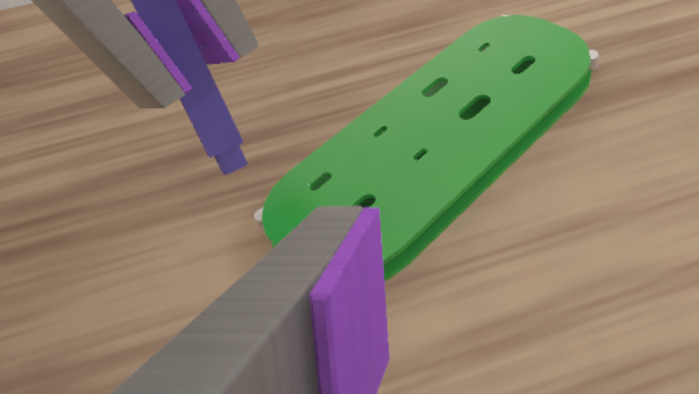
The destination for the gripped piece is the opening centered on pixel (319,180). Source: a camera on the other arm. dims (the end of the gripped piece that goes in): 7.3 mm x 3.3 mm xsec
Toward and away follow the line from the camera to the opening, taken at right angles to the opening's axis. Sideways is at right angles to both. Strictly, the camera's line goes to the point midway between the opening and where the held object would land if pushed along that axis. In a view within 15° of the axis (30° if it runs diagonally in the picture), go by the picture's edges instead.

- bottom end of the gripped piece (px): [235, 169]
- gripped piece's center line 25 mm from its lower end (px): [197, 90]
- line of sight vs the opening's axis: 46°
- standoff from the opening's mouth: 10.3 mm
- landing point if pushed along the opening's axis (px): [248, 192]
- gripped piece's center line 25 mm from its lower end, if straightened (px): [202, 106]
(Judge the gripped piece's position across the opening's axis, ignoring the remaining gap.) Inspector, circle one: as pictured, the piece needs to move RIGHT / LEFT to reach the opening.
Right
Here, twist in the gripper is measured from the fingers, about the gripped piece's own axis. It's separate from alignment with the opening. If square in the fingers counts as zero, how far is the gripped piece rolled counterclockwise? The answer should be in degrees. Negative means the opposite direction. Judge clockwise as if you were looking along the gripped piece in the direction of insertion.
-13
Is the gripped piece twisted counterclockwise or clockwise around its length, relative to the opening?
clockwise
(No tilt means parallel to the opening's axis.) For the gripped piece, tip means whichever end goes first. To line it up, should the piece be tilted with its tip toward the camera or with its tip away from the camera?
Tilt it 27° with its tip away from the camera.
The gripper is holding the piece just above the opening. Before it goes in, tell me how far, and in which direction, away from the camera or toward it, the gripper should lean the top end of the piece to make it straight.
27 degrees, toward the camera
